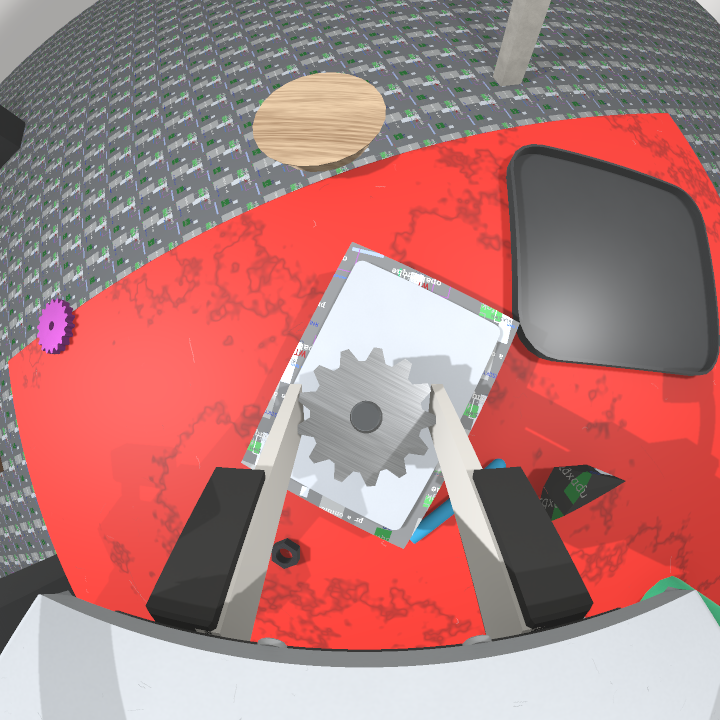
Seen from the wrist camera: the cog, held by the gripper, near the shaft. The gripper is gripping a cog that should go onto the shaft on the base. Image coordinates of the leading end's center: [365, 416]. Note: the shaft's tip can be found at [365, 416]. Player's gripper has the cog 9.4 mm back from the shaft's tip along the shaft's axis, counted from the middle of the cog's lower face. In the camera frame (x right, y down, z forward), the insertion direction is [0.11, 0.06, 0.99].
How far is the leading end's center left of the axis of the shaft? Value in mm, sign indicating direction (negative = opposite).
-0.9
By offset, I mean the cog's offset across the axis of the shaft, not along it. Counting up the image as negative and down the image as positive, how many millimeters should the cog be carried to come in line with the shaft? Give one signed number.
+1.0 mm
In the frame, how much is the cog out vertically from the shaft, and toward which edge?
1.0 mm, toward the top edge
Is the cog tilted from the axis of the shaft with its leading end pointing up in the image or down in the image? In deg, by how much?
Down, 3°
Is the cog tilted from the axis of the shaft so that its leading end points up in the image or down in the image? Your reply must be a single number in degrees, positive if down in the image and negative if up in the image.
3
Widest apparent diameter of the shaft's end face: 27 px
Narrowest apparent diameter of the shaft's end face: 27 px
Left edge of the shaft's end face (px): [351, 416]
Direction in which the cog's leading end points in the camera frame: [0.03, 0.10, 0.99]
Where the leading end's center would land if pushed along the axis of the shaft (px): [367, 414]
